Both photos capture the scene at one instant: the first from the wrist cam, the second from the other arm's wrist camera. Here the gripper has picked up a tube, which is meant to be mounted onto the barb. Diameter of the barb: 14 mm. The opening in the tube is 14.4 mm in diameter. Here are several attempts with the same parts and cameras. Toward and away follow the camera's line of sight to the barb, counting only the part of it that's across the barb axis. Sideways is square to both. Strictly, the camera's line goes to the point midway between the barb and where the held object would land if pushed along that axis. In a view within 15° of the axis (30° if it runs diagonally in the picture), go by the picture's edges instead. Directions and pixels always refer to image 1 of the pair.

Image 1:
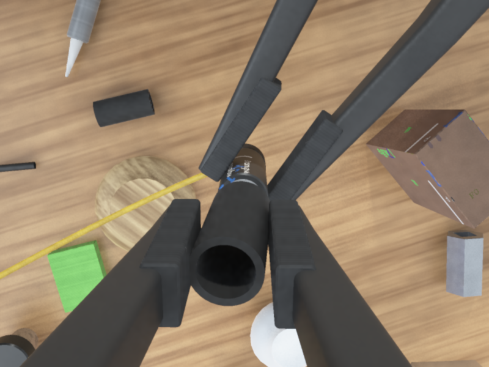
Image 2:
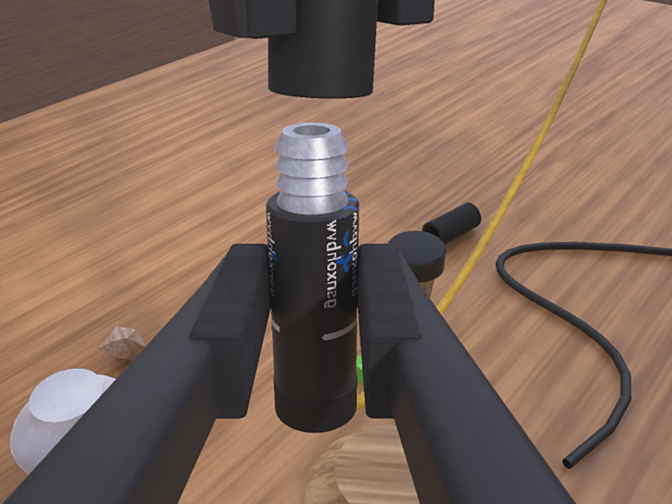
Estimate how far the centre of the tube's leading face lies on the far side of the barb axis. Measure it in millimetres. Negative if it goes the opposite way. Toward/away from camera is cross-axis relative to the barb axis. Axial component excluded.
-3.7
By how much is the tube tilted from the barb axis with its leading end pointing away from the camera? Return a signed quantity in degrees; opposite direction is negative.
-3
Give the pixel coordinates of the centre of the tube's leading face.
(241, 209)

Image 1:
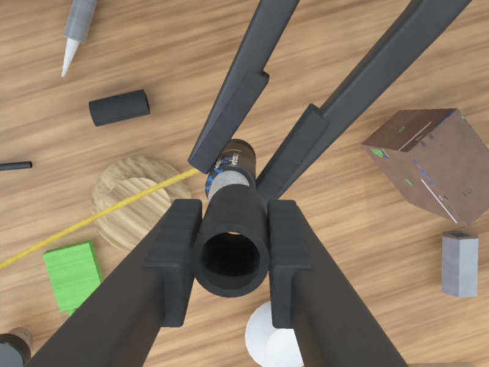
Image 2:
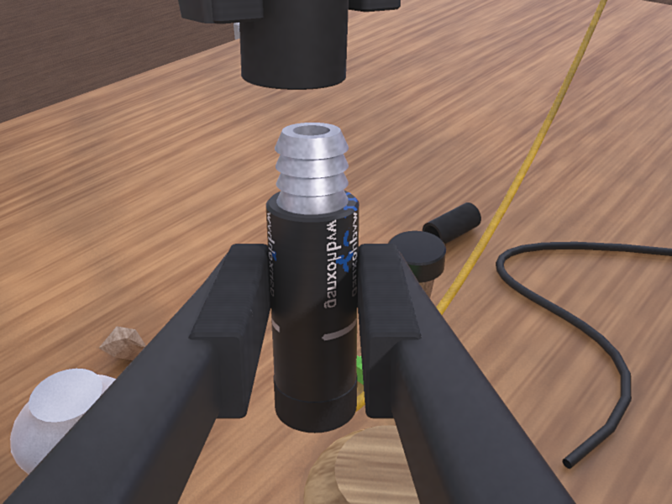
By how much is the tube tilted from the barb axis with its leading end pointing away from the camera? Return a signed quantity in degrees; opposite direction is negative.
+2
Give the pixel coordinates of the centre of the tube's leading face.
(237, 212)

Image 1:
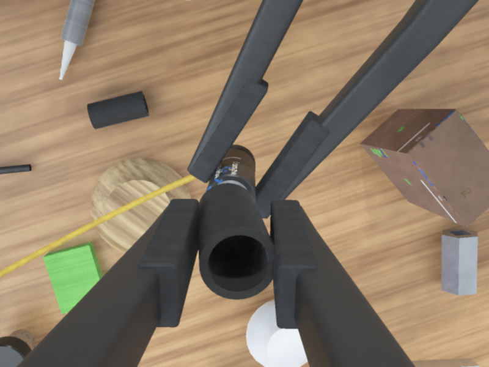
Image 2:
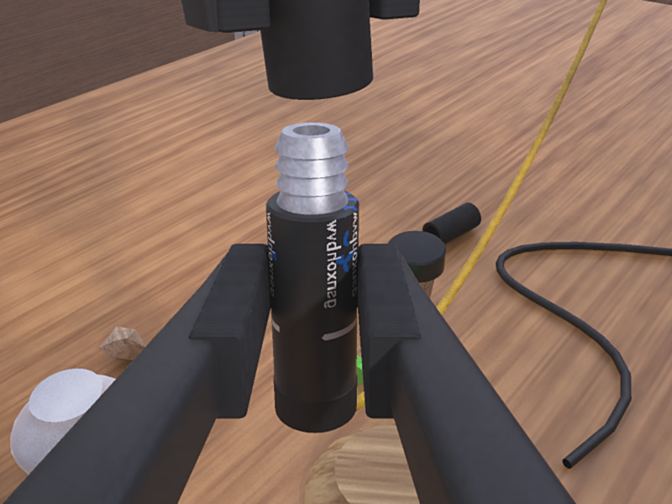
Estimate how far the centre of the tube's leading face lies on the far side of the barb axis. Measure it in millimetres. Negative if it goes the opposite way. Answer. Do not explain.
-3.7
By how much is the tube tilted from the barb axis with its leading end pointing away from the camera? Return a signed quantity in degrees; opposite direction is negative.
+2
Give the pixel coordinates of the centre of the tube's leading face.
(227, 211)

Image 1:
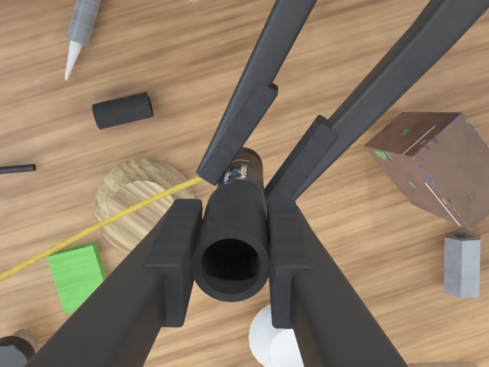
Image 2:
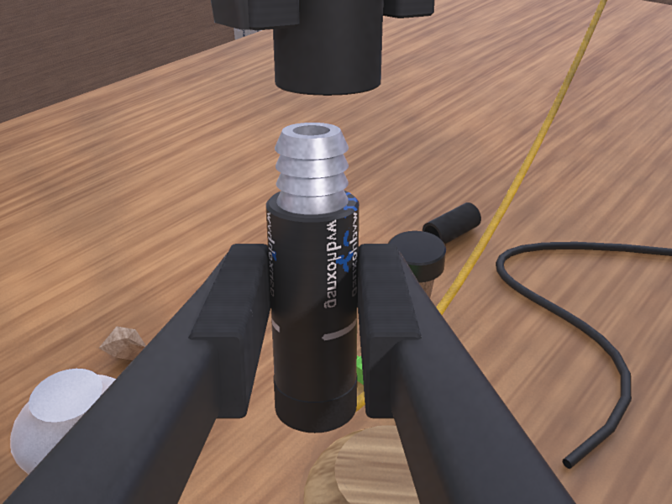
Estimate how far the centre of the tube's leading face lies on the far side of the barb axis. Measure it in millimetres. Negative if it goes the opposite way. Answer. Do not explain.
-5.0
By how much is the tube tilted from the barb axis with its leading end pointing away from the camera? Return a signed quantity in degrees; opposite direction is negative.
0
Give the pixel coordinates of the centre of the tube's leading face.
(236, 210)

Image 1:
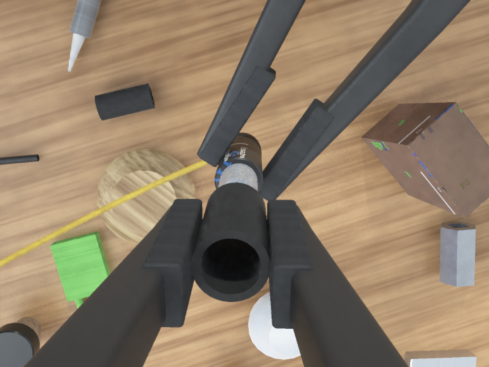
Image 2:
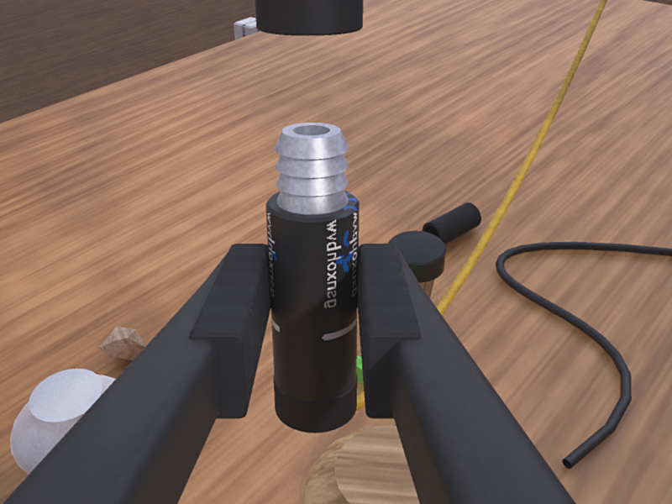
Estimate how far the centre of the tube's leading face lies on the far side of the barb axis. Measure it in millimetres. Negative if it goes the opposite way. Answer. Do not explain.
0.0
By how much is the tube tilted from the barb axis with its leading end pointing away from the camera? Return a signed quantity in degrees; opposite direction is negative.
0
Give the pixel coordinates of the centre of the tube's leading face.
(236, 210)

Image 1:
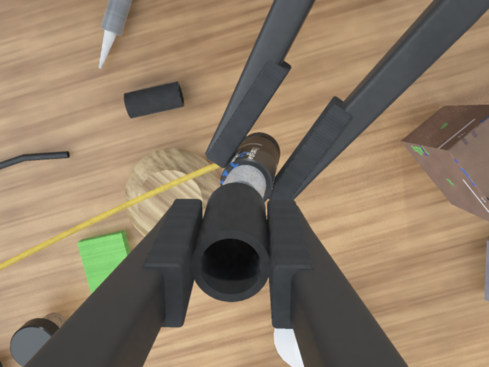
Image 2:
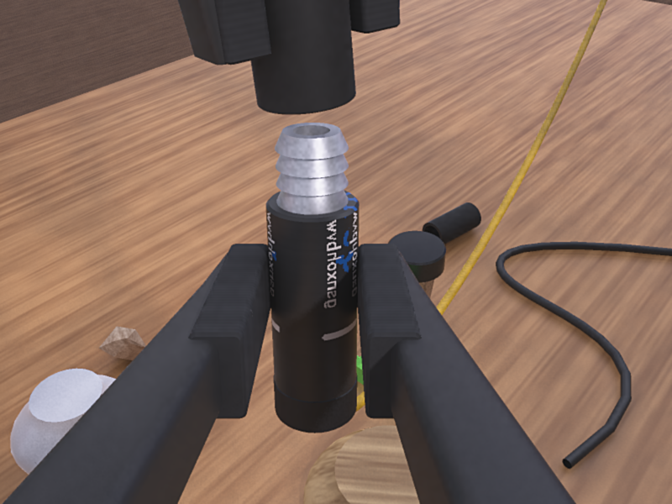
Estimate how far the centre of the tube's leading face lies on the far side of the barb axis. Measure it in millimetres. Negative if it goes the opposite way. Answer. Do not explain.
+3.0
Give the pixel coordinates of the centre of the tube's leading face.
(236, 210)
